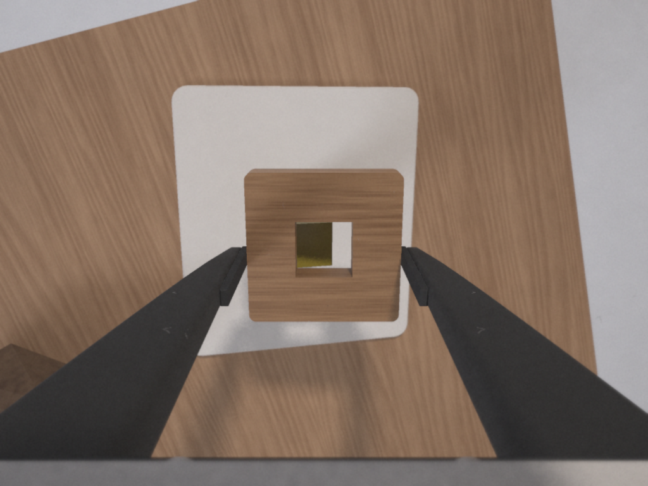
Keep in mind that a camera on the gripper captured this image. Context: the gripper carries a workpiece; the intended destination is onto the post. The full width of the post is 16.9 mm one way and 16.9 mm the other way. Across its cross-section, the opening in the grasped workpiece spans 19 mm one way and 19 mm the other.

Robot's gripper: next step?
Swing the workpiece's tail end 13 degrees right, pivoting on its leading end. Move the workpiece 2.0 mm left and 4.9 mm down in the image. Then guide it straight on.
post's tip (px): (310, 245)
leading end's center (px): (324, 242)
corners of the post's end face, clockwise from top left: (287, 224), (332, 222), (332, 265), (288, 268)
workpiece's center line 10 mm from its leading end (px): (324, 250)
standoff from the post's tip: 13.8 mm
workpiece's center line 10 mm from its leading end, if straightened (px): (330, 249)
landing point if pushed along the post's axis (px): (315, 232)
